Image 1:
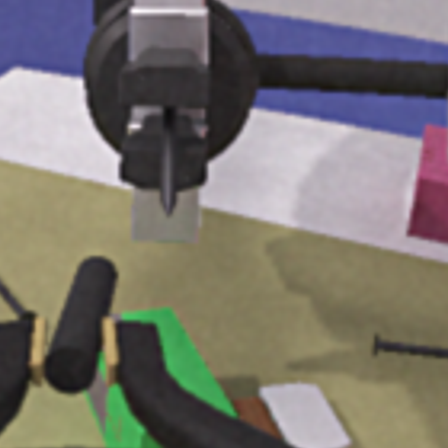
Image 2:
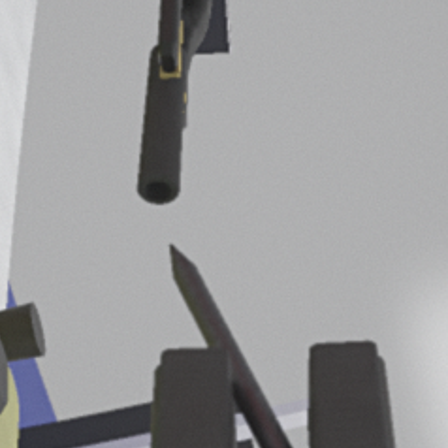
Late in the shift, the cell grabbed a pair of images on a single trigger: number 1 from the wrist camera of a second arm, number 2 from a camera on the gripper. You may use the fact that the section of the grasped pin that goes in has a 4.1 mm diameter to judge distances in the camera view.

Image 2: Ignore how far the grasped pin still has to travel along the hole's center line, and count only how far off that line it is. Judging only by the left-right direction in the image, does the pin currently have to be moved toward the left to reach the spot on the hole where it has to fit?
Yes
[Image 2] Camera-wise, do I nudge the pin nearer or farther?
farther
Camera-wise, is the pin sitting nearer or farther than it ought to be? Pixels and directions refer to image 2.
nearer
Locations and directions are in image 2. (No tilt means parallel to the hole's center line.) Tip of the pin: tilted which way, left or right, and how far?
23° to the left
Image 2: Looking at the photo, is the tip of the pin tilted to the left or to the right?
To the left.
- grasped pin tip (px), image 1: (168, 216)
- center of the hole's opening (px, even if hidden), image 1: (97, 274)
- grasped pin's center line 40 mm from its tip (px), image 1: (169, 118)
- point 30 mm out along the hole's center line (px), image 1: (110, 229)
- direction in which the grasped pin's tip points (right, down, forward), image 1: [-0.09, 0.58, -0.81]
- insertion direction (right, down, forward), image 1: [-0.12, 0.22, -0.97]
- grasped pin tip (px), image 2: (170, 244)
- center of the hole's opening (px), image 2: (158, 191)
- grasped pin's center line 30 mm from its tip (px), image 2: (247, 393)
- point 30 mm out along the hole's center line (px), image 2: (149, 319)
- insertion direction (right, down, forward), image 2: [-0.01, -0.71, 0.70]
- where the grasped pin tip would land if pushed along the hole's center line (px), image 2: (176, 136)
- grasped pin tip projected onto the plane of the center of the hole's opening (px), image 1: (166, 254)
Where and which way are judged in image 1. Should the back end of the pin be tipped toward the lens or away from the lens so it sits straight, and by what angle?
Away from the lens, 22°
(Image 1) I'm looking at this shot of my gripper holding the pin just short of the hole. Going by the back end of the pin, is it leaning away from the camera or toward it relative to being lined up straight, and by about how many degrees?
Toward the camera, 22°
